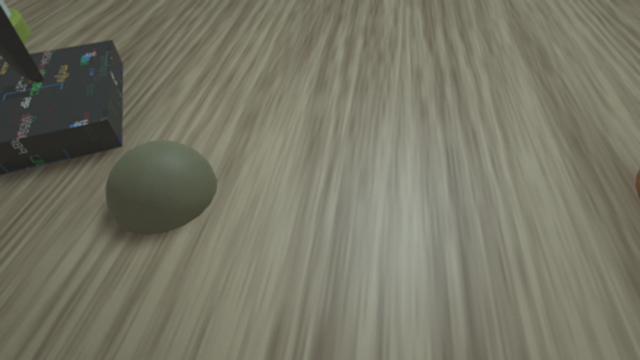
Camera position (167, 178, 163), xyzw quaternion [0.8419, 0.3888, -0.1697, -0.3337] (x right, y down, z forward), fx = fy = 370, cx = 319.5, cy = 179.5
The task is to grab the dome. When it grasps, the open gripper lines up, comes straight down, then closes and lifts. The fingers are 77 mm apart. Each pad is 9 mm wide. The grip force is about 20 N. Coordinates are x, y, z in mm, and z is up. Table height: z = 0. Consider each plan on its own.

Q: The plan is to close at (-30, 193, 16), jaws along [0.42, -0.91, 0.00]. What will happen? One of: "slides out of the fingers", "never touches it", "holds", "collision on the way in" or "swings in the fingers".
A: slides out of the fingers

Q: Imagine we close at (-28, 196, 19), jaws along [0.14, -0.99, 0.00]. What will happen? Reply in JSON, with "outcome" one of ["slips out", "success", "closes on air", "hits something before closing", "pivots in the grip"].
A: {"outcome": "slips out"}
